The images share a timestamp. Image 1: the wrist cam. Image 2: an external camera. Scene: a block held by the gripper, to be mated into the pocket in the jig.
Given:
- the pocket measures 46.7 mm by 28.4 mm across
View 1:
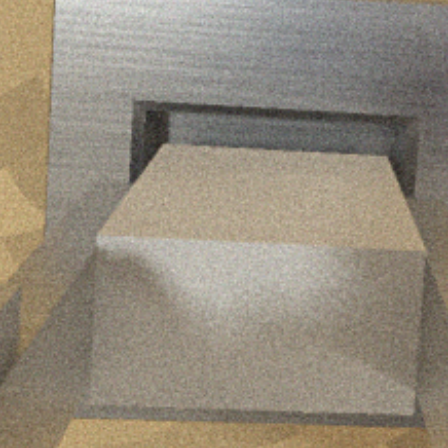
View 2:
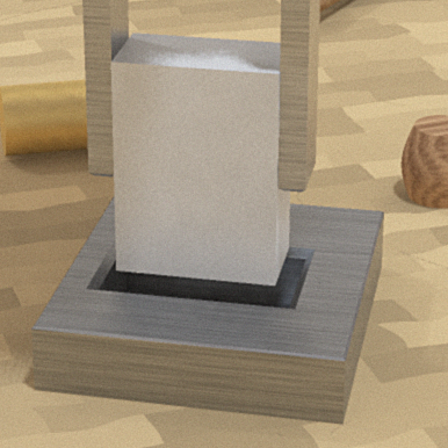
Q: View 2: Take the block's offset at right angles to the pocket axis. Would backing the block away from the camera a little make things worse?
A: Yes
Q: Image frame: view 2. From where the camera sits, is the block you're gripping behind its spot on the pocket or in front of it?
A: Behind
